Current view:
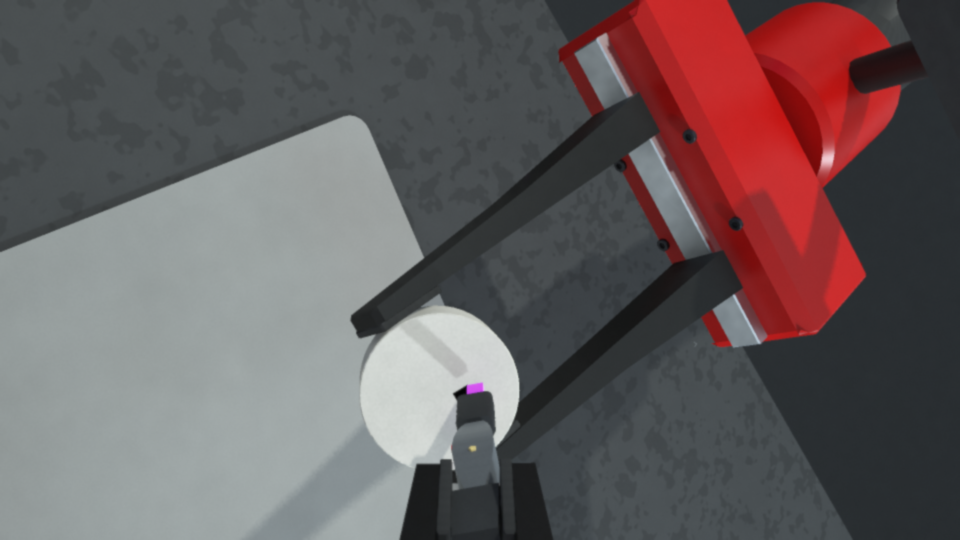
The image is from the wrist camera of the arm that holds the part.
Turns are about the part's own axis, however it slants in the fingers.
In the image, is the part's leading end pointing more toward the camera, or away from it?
away
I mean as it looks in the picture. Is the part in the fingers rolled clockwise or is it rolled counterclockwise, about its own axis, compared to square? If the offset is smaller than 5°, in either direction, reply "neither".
counterclockwise
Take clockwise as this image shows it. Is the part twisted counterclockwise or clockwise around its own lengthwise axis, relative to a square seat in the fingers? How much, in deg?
counterclockwise, 10°
